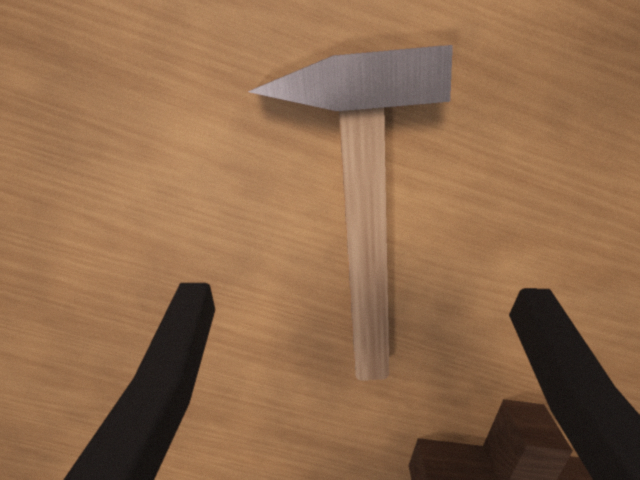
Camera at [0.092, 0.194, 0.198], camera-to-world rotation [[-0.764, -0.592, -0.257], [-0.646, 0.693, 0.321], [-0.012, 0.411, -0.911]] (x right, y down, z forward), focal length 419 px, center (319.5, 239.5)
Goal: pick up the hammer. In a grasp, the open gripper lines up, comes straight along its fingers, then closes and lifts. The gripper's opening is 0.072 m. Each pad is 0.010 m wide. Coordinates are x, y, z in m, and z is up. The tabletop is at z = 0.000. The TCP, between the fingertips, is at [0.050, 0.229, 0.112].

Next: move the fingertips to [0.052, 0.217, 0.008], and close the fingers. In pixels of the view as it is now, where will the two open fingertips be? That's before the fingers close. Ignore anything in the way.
[280, 154] and [439, 157]

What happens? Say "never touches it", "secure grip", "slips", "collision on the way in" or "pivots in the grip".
secure grip

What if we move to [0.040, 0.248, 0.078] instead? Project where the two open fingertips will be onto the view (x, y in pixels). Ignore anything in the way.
[232, 293] and [447, 297]

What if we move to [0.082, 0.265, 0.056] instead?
[124, 230] and [319, 233]

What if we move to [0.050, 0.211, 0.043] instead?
[285, 167] and [477, 170]

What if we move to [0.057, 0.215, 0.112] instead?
[221, 239] and [542, 245]
